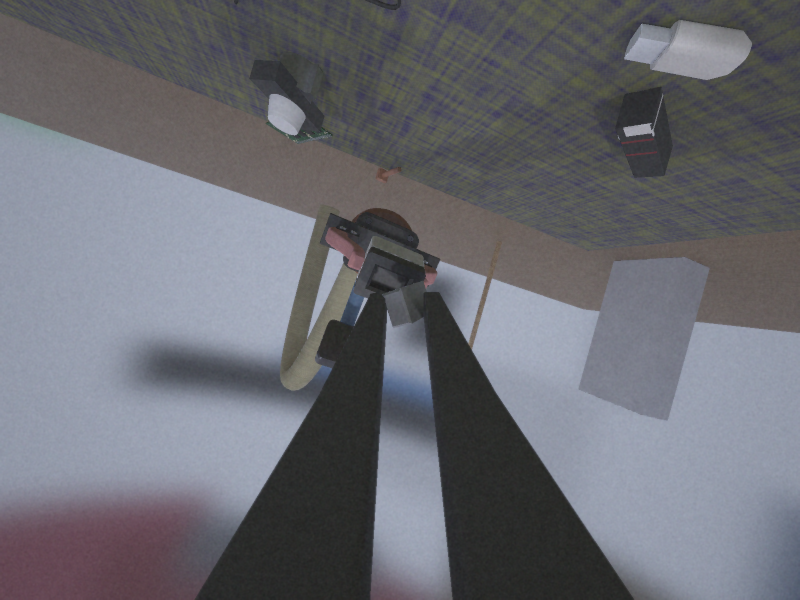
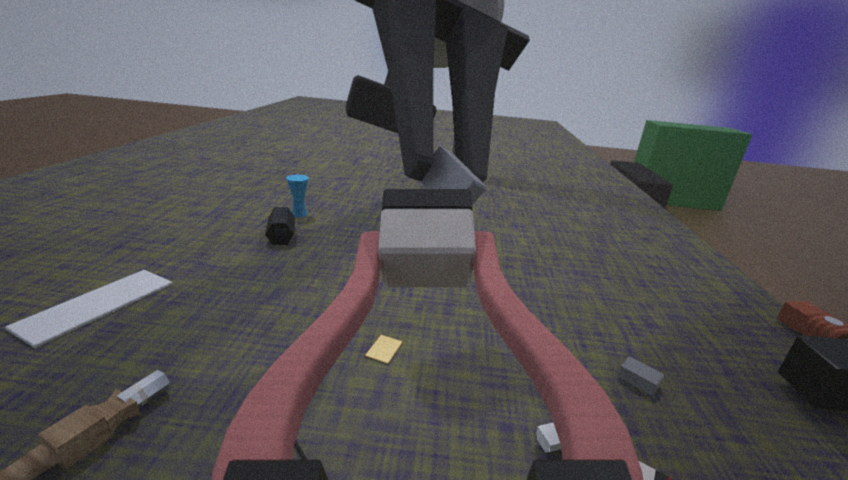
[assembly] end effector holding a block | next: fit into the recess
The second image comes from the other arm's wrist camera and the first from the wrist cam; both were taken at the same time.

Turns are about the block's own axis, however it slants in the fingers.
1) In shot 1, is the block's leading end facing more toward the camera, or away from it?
Away
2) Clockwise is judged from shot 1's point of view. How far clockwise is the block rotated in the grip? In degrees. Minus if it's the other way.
-18.5
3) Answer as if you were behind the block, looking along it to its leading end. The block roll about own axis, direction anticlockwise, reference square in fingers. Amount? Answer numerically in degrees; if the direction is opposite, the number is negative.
18.5
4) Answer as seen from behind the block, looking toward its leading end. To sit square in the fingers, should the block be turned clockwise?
Yes
